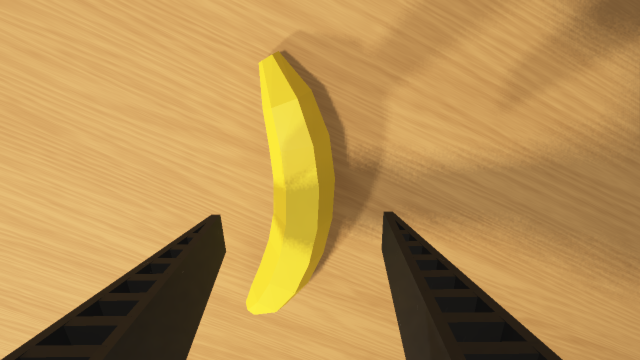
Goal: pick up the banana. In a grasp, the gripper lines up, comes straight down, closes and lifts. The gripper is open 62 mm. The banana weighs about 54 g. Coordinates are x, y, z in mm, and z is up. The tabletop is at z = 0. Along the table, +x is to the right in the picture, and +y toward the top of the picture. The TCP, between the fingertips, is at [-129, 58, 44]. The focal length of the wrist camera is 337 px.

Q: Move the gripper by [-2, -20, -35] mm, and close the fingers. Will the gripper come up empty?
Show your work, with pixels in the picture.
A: Open fingertips: [242, 230] and [364, 228]
Their height above the table: 9 mm
Way in: clear.
The fingers overlap it by 16 mm from their tips.
Width at the pads: 32 mm
Once gripped, the pads press on it head-on.
Weight: about 54 g
Center of mass: [292, 212], 13 mm horizontally from the middle of where it's gripped
The pads can hold that.
Answer: No.
